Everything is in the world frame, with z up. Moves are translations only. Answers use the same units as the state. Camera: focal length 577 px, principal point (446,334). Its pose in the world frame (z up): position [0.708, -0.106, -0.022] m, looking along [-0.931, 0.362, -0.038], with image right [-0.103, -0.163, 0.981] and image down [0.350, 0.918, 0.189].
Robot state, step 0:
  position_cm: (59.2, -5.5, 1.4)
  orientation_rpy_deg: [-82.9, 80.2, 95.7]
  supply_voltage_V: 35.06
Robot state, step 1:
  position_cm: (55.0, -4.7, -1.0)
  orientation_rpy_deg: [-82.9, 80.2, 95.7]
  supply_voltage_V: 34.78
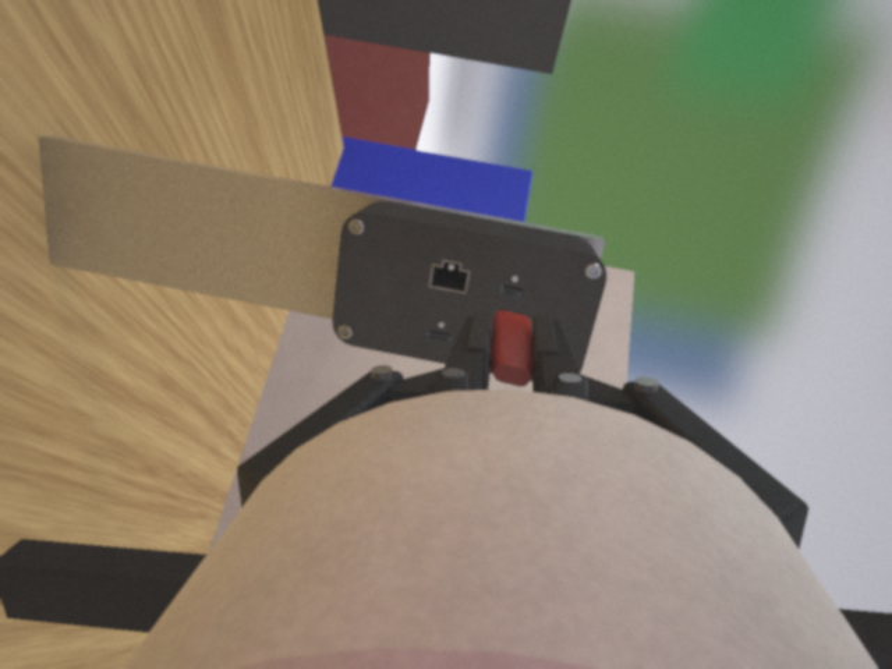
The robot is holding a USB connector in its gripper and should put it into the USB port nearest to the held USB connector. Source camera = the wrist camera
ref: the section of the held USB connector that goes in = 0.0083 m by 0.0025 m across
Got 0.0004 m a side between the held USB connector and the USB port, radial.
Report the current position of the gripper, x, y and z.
(55.0, -4.7, -1.0)
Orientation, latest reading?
[-82.9, 80.2, 95.7]
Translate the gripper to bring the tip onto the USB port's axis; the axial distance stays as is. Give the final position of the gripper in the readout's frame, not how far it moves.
(55.0, -4.9, -1.0)
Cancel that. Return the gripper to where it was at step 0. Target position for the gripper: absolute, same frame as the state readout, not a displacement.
(59.2, -5.5, 1.4)
